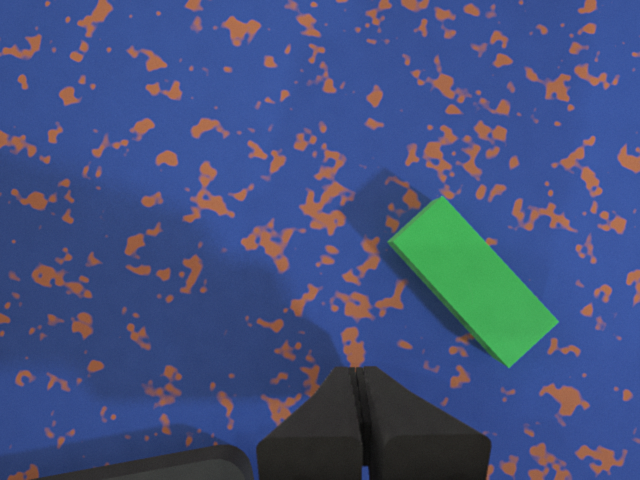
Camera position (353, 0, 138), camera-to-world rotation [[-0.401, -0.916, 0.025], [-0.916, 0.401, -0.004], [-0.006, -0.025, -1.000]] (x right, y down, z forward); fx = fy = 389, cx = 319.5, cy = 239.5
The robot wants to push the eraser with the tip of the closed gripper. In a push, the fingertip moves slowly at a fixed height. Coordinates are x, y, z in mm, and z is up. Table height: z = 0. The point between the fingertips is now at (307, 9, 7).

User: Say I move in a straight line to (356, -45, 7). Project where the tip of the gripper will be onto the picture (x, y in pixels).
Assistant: (441, 188)

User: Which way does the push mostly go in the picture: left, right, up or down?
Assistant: up

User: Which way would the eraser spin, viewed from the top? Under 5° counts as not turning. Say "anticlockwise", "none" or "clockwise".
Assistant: clockwise
